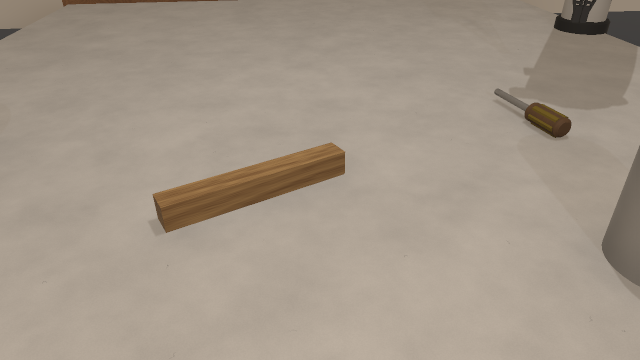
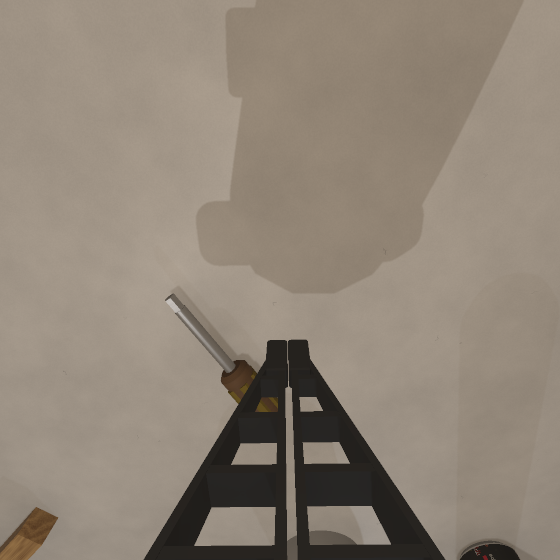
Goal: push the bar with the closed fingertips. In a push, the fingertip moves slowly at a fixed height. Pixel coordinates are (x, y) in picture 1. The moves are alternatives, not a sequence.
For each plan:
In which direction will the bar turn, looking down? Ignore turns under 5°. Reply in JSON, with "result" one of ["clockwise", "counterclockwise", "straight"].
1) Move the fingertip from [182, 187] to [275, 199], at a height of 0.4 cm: {"result": "counterclockwise"}
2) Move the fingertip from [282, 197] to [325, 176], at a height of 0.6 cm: {"result": "straight"}
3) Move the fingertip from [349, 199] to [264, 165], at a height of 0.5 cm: {"result": "counterclockwise"}
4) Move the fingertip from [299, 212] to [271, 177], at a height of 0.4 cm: {"result": "counterclockwise"}
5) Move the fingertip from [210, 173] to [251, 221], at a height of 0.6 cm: {"result": "counterclockwise"}
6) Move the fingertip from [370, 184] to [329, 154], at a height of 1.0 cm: {"result": "counterclockwise"}
